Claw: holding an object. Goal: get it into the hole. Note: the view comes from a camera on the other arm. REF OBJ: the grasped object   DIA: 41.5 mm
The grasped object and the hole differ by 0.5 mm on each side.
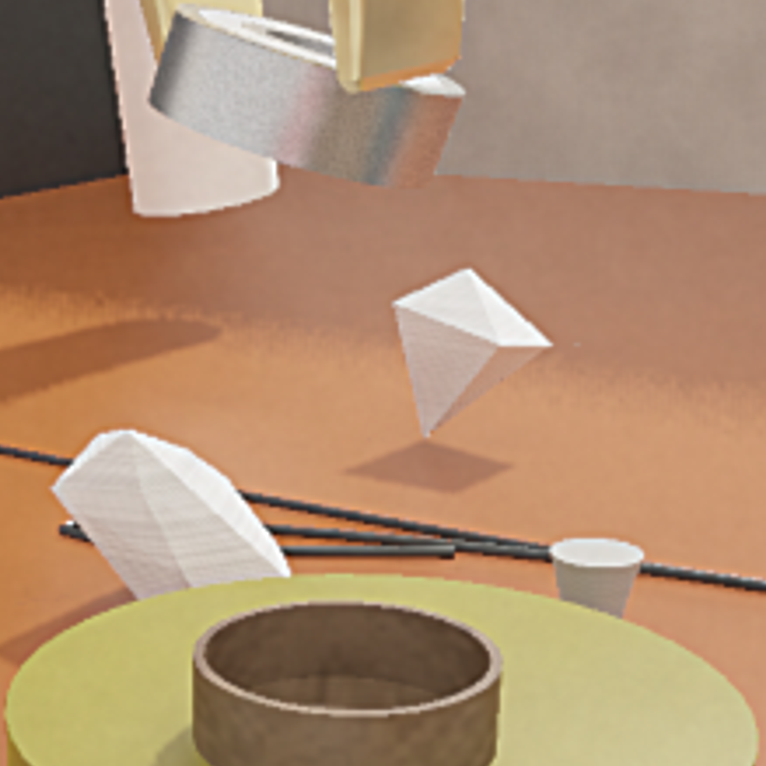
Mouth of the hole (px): [344, 652]
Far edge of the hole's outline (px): [343, 603]
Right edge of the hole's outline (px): [490, 656]
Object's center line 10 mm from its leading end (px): [312, 69]
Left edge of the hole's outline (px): [203, 649]
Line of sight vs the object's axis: 82°
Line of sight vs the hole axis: 68°
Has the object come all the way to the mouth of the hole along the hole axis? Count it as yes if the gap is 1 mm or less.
No
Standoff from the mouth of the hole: 74.7 mm
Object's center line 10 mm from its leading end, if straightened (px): [289, 65]
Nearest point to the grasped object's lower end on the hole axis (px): [361, 144]
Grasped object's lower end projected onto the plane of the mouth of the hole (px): [279, 630]
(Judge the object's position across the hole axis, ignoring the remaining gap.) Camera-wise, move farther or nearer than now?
Nearer
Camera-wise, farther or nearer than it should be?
Farther
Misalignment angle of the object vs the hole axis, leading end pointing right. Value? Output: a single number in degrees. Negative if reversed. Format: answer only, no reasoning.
-18
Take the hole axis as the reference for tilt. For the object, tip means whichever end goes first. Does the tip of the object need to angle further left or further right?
Further right
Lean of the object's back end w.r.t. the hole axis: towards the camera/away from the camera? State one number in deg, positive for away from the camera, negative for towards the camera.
-2
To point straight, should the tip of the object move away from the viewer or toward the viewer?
toward
